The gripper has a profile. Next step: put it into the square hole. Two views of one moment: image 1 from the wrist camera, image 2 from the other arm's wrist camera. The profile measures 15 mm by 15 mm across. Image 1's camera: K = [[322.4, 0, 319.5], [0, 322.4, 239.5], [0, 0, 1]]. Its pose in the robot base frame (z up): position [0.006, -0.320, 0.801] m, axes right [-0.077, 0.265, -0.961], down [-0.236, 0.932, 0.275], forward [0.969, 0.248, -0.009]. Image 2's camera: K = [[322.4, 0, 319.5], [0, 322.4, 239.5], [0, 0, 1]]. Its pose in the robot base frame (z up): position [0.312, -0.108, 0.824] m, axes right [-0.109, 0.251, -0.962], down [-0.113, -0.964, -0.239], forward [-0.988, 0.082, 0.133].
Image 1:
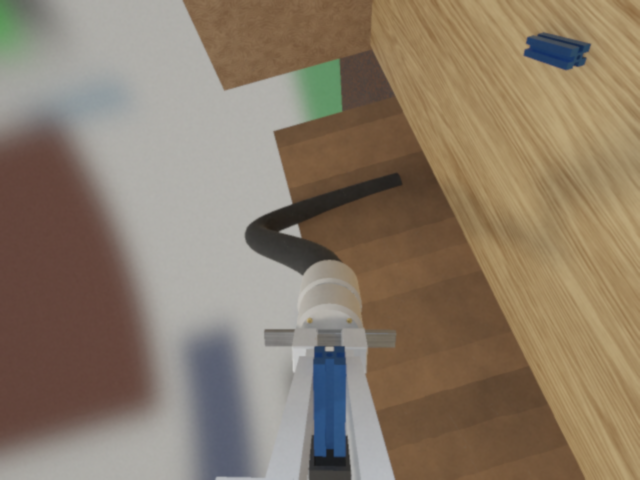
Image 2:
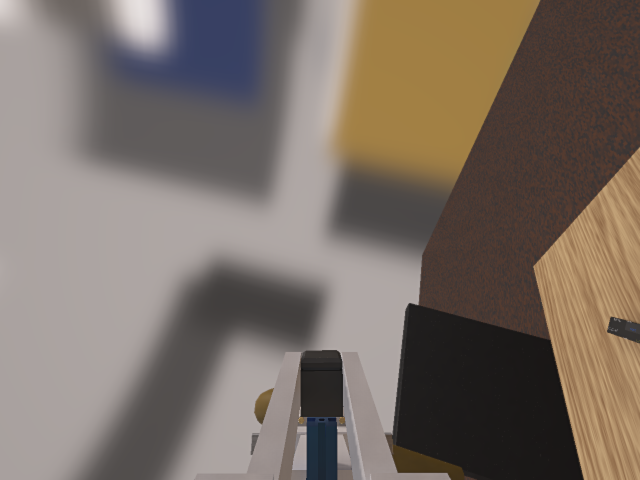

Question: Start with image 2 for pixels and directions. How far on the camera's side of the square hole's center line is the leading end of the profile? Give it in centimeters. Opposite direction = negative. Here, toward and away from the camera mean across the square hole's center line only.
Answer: -0.03

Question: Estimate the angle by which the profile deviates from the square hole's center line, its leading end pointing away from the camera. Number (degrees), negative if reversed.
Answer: 0
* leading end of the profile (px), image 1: (329, 443)
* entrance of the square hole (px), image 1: (329, 451)
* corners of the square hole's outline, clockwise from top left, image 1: (315, 438), (344, 439), (346, 466), (313, 465)
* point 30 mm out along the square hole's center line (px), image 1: (329, 401)
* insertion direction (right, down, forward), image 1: [0.01, 0.97, 0.24]
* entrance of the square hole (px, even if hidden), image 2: (321, 408)
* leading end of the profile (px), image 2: (321, 419)
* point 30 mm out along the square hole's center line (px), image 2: (322, 471)
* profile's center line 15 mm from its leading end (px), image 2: (321, 451)
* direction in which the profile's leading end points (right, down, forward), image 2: [0.00, -0.99, 0.12]
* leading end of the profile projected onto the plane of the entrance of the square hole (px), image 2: (321, 407)
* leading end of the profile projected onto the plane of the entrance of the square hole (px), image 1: (329, 452)

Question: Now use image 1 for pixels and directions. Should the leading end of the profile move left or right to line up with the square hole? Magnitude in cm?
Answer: 0.00 cm
